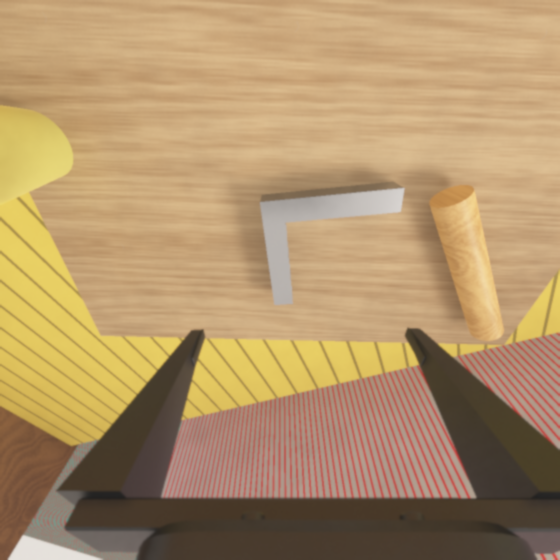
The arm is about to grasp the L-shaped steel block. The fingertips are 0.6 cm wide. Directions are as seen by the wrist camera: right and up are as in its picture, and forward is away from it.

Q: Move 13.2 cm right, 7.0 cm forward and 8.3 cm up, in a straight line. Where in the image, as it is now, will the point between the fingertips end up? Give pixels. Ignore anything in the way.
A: [470, 202]

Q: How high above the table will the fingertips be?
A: 3.6 cm

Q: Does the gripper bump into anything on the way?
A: No.

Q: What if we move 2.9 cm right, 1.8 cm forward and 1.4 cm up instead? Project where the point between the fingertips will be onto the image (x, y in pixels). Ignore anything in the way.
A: [354, 300]

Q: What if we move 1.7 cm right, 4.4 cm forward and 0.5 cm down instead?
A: [323, 326]
